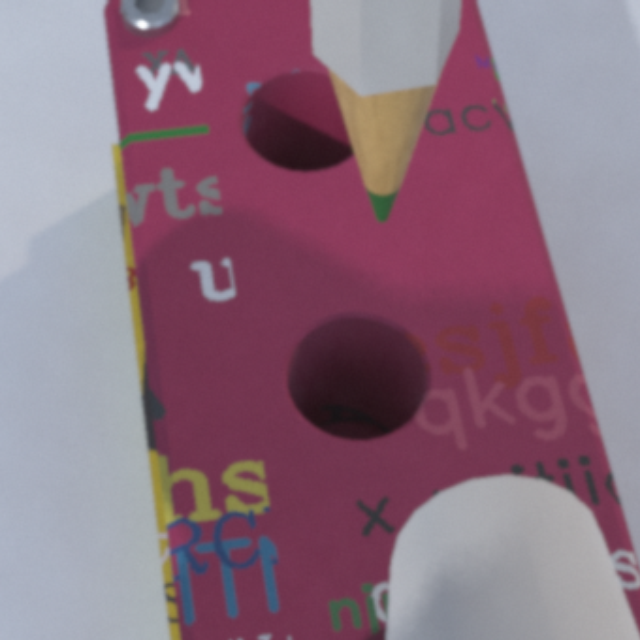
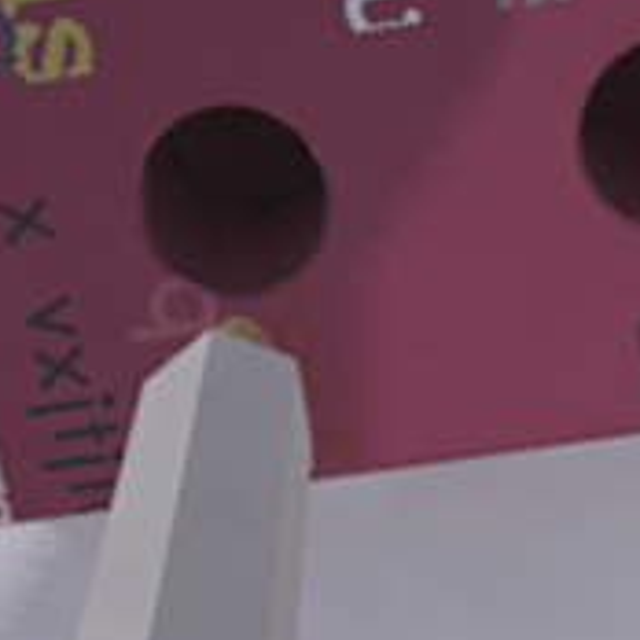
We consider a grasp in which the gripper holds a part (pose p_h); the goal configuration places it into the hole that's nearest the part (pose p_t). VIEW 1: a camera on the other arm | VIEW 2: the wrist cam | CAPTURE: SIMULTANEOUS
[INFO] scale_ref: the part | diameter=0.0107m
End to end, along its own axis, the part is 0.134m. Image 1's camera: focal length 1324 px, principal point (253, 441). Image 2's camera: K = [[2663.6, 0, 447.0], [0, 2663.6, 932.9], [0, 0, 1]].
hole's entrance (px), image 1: (356, 375)
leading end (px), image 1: (382, 217)
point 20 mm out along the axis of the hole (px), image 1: (372, 267)
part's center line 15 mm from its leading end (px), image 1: (384, 98)
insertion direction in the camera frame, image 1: [0.00, 0.44, 0.90]
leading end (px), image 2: (244, 320)
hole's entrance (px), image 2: (232, 202)
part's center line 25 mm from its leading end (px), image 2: (225, 434)
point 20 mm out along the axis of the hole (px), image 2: (212, 291)
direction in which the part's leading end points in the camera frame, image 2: [-0.02, -0.47, 0.88]
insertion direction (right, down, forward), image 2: [0.00, -0.53, 0.85]
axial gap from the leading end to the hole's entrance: 24.0 mm
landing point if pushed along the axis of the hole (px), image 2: (264, 211)
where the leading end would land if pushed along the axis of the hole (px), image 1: (362, 354)
